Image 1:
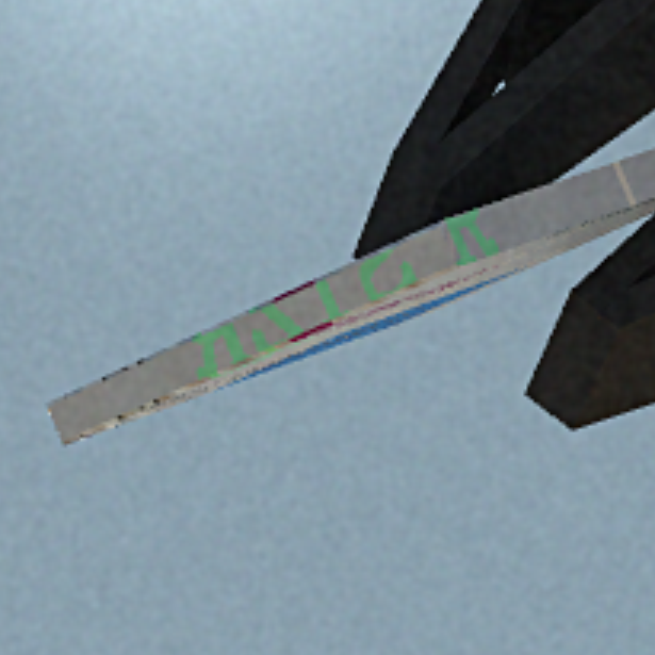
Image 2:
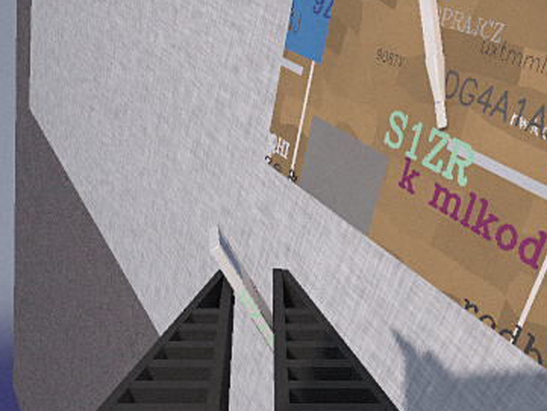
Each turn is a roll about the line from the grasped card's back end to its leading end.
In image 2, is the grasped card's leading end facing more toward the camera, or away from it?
Away

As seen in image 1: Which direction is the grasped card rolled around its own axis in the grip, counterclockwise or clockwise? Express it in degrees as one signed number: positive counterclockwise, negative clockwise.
-31

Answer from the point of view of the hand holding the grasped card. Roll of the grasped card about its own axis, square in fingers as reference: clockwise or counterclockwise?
Counterclockwise

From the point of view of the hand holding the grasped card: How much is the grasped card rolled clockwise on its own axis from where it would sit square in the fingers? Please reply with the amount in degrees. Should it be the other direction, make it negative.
-31

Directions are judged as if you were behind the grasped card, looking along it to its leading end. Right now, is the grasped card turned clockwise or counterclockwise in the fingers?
Counterclockwise
